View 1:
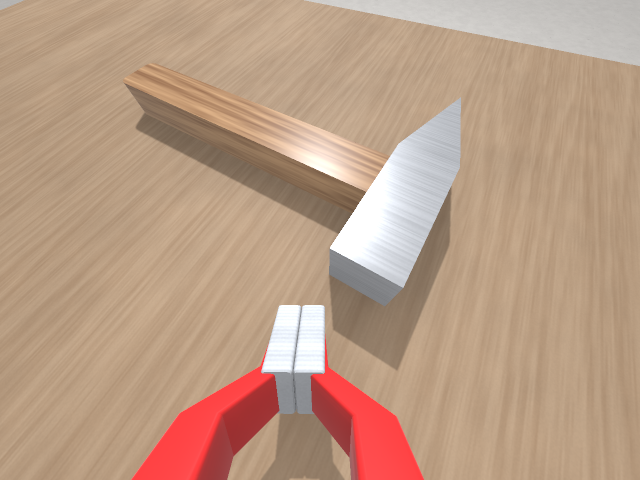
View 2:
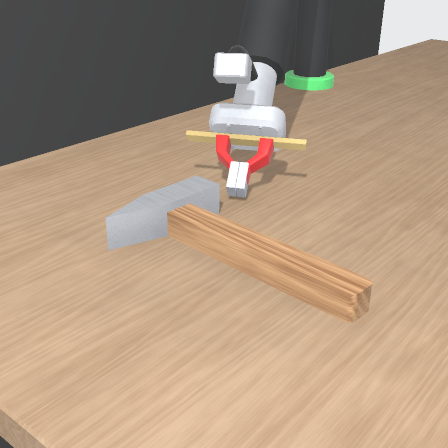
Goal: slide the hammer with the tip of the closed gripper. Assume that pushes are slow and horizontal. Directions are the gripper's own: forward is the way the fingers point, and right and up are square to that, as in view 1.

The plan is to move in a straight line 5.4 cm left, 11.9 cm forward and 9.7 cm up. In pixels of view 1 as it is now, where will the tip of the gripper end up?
(236, 101)

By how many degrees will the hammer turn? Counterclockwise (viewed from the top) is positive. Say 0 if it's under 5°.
-18

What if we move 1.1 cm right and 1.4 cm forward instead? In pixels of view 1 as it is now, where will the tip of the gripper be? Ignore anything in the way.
(327, 302)

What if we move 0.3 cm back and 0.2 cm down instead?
(302, 332)
